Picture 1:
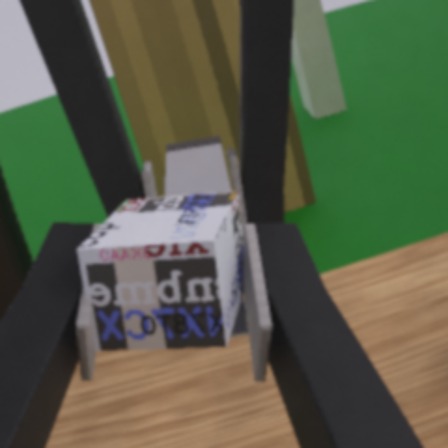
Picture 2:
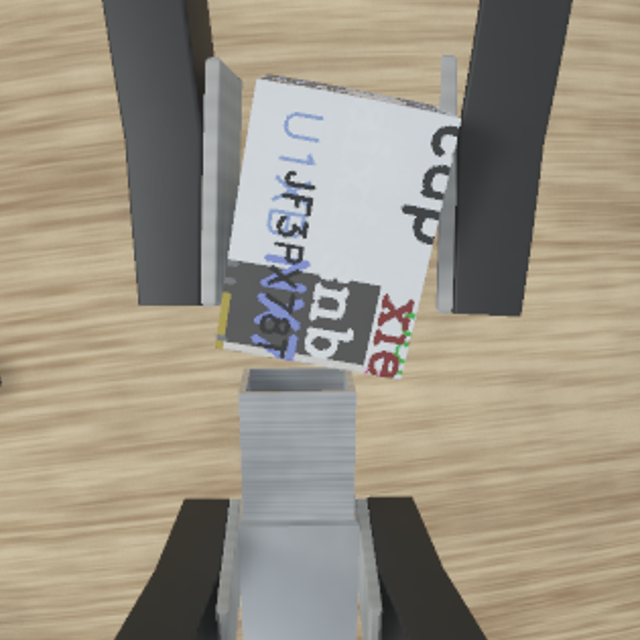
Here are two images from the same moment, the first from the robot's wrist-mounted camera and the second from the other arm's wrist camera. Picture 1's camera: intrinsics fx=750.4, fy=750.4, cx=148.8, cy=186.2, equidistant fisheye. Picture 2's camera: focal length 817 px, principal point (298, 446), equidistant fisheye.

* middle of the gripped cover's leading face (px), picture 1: (187, 239)
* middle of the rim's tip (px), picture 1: (210, 314)
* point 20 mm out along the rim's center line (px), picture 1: (214, 366)
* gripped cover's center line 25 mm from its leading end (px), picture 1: (157, 289)
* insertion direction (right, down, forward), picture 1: [0.03, -0.32, 0.95]
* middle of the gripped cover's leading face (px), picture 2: (309, 338)
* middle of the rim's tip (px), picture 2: (297, 379)
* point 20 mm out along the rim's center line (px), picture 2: (296, 242)
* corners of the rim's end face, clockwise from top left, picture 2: (243, 367), (350, 366), (356, 392), (238, 393)
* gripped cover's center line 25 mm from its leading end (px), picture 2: (350, 124)
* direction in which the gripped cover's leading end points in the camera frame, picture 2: [-0.17, 0.87, 0.46]
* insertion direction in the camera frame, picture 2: [0.01, 0.93, 0.37]
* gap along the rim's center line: 12 mm
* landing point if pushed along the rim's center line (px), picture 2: (309, 434)
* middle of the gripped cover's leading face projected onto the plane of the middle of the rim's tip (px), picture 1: (186, 215)
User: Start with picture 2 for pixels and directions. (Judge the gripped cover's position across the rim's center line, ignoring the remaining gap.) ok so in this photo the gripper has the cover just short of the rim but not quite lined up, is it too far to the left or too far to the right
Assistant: too far to the right
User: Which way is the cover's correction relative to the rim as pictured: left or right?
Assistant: Left
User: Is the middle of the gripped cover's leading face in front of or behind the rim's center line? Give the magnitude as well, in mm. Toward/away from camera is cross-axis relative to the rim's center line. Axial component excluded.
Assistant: in front, 22 mm
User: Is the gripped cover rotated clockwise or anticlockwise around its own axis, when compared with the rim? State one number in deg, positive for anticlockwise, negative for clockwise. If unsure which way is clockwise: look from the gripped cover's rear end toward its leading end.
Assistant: -1.3
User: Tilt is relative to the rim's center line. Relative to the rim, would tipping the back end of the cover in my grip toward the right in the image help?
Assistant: No
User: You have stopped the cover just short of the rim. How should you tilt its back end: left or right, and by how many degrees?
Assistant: Left, 10.4°
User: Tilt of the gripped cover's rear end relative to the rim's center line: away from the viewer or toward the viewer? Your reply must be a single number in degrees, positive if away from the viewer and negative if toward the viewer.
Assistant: -6.4
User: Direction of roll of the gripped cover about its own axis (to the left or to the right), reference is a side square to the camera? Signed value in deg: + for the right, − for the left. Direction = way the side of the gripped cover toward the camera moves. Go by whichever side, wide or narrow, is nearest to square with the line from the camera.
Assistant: 2.8
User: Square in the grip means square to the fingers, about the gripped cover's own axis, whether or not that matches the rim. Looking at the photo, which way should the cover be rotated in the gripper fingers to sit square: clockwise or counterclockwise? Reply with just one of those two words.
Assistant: clockwise
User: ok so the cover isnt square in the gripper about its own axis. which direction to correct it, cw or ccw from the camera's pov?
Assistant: cw
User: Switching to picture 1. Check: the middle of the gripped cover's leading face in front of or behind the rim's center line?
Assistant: in front
